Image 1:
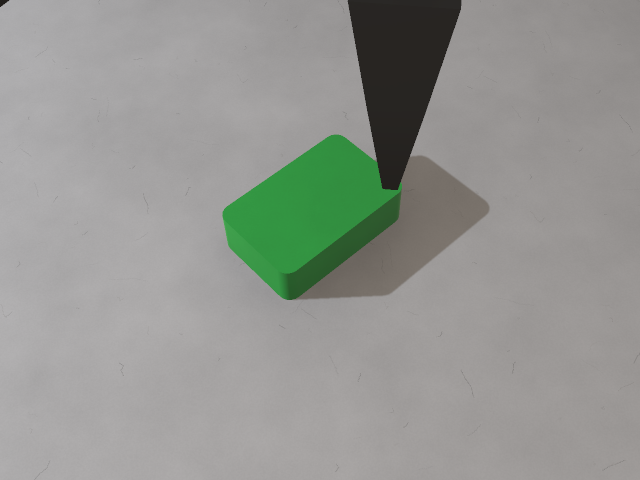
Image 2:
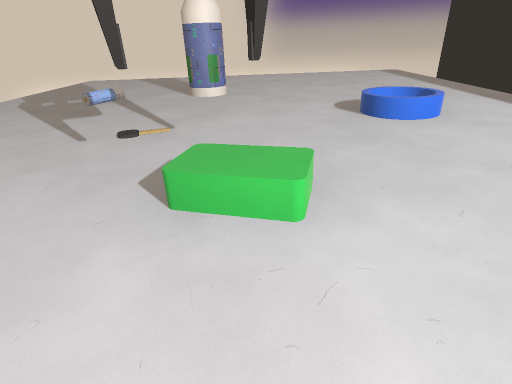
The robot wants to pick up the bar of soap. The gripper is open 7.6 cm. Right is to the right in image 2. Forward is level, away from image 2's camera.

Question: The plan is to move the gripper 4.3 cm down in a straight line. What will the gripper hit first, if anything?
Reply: Nothing
